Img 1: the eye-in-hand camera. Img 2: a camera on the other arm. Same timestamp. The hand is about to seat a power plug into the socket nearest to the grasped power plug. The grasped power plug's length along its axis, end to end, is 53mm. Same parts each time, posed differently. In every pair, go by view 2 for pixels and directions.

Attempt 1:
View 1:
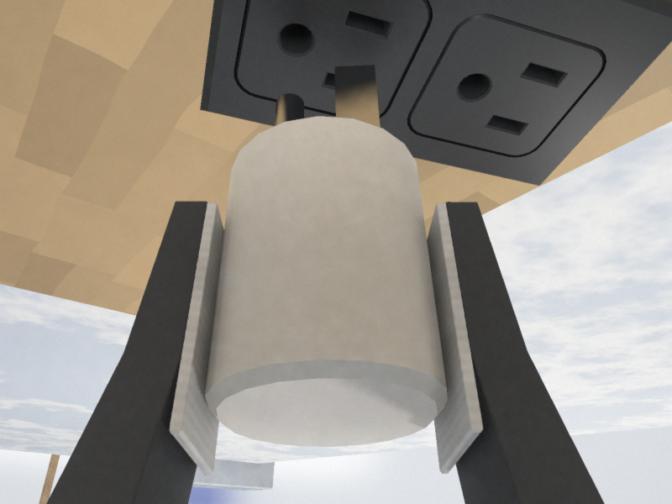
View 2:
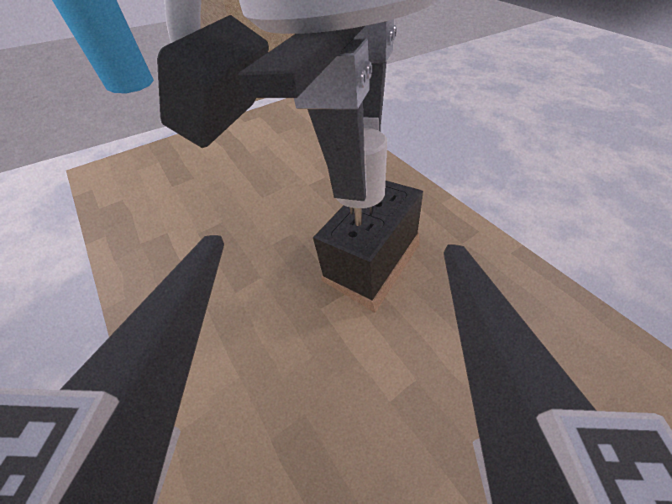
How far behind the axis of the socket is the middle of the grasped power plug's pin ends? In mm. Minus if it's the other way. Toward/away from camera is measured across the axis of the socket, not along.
-1.4
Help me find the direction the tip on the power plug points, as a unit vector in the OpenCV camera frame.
[0.09, 0.65, 0.75]

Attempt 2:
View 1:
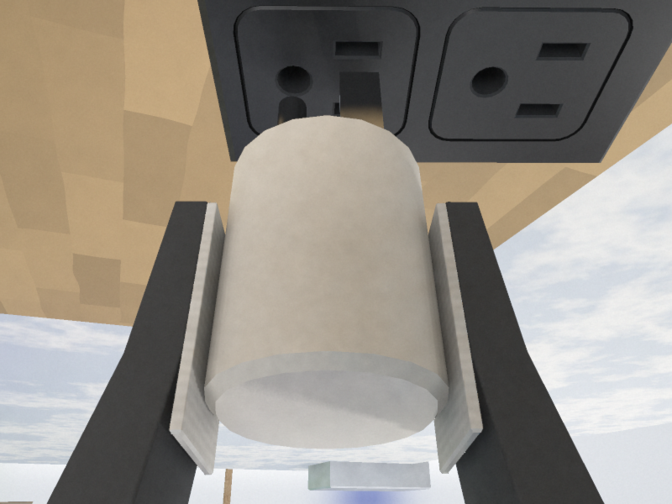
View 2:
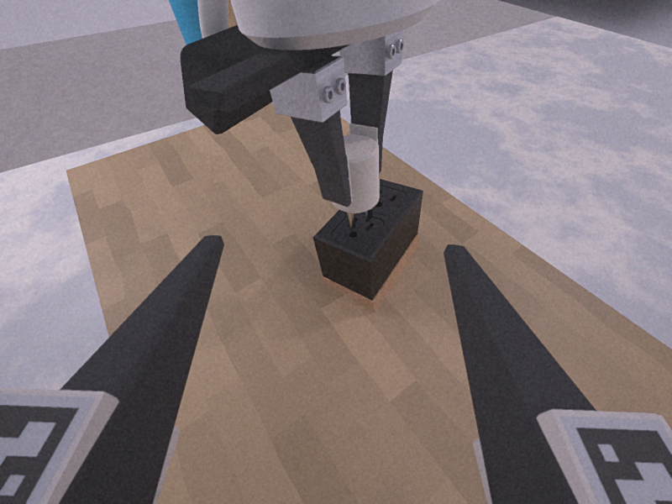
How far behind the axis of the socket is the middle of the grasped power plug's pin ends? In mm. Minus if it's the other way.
0.0
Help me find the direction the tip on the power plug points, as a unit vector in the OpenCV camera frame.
[0.13, 0.65, 0.75]

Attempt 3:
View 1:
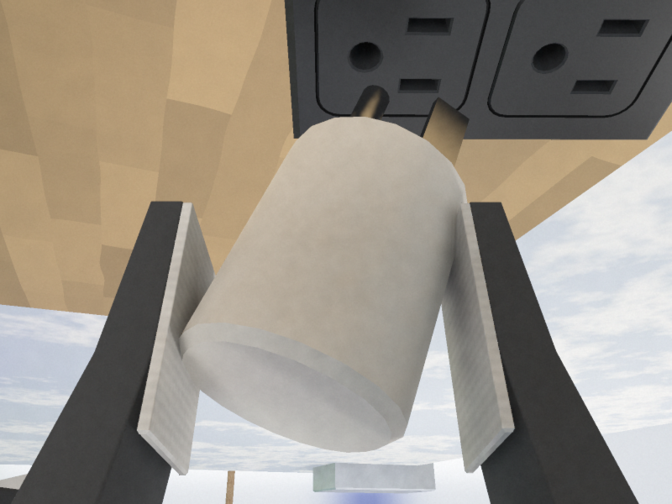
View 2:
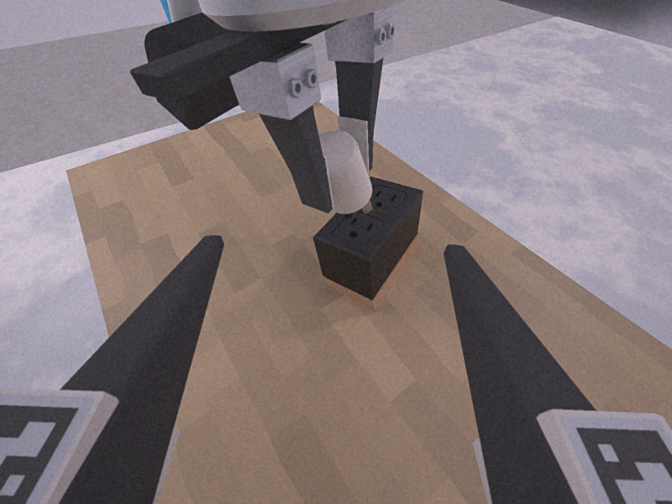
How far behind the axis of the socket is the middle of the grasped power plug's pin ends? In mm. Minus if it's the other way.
0.2
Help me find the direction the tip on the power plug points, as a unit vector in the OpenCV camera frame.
[0.32, 0.39, 0.86]

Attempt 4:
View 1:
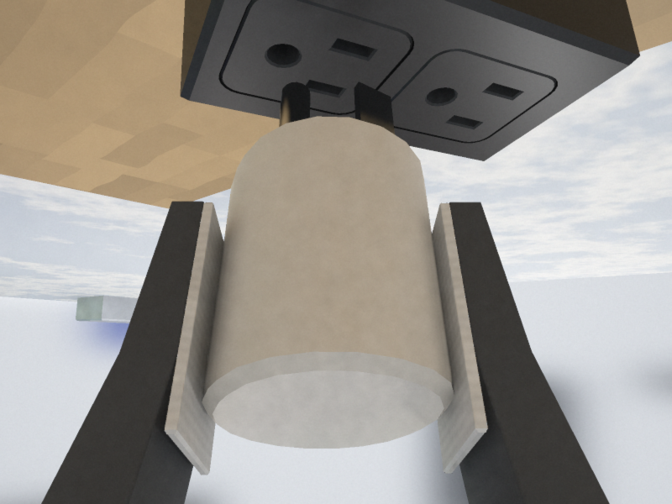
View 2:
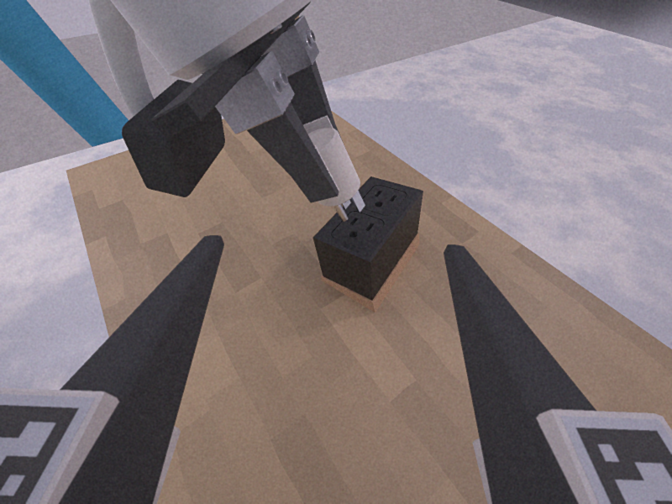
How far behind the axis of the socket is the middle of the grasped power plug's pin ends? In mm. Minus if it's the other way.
3.0
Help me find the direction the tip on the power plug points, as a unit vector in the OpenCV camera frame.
[0.42, 0.61, 0.67]
